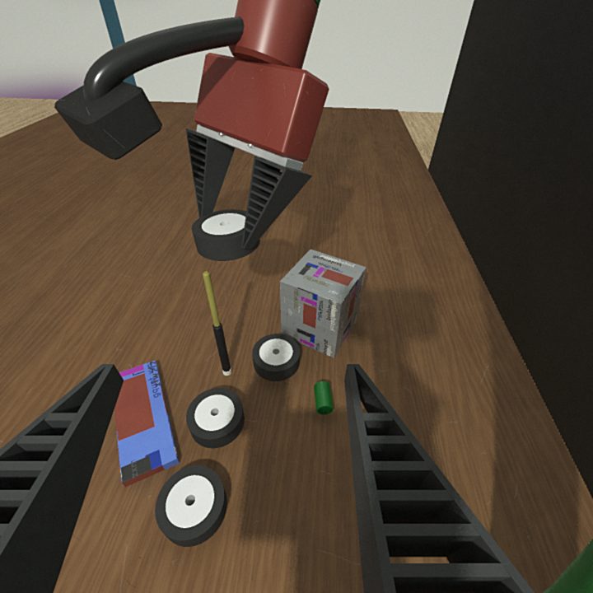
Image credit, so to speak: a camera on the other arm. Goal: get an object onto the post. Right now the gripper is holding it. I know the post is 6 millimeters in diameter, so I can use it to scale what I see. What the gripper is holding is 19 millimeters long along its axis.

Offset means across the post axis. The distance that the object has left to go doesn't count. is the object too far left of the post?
no
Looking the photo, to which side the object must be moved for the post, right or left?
Left
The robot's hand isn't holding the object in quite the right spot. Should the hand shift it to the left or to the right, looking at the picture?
It should shift it to the left.
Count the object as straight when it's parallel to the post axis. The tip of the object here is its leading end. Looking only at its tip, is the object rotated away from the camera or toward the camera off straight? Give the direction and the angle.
Toward the camera, 3.8°
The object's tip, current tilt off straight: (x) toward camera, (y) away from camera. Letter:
x
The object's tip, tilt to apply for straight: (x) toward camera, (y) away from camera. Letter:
y
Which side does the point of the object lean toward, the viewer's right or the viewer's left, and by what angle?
The viewer's right, 2.1°
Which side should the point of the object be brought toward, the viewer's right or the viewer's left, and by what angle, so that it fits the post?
The viewer's left, 2.1°
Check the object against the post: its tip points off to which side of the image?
Right
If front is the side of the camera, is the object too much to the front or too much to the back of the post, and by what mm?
Too much to the back, 12 mm.
